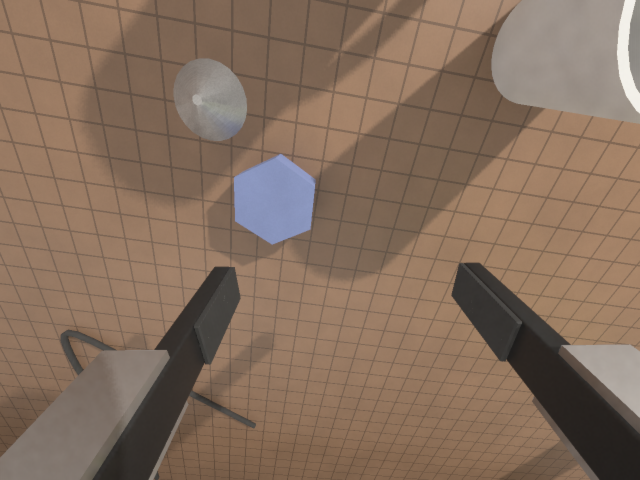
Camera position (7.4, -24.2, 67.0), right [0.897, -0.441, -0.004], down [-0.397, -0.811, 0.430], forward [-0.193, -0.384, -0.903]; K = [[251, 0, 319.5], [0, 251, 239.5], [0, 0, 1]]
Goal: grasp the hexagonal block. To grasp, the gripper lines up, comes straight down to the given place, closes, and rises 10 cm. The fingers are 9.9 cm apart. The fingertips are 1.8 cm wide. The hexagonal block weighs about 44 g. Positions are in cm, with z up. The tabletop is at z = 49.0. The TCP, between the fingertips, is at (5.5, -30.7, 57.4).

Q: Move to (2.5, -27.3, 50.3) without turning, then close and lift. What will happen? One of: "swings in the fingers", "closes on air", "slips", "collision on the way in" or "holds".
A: holds

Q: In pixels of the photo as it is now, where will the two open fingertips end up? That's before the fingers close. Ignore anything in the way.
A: (204, 200) and (348, 198)

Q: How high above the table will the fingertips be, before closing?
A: 1.3 cm

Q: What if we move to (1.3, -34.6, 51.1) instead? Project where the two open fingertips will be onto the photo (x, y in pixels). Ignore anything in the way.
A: (246, 292) and (373, 290)

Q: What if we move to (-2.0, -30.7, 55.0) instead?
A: (146, 304) and (310, 302)

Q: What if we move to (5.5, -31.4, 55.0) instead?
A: (257, 267) and (437, 264)

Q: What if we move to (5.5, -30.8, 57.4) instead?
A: (239, 284) and (455, 281)
